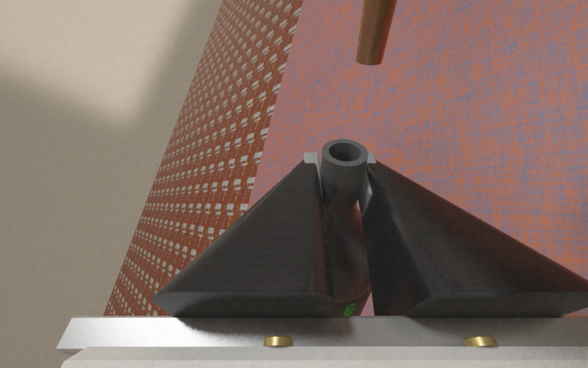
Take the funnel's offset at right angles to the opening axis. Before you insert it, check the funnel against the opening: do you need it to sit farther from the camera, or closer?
Farther
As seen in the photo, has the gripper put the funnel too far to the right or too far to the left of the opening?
It has put it too far to the right.
